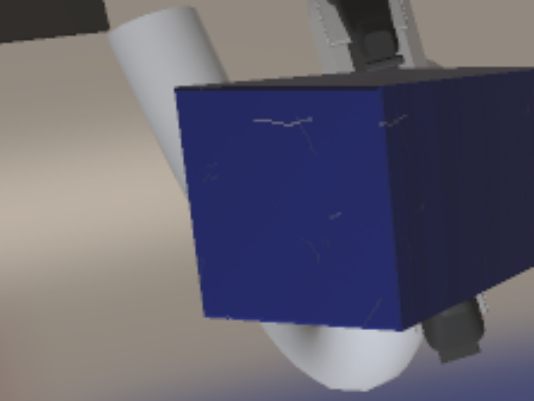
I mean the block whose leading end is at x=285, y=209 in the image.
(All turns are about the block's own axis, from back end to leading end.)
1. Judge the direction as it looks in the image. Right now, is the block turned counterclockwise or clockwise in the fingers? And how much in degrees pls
11° clockwise
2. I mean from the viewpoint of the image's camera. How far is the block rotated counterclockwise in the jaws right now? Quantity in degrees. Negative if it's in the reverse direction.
-11
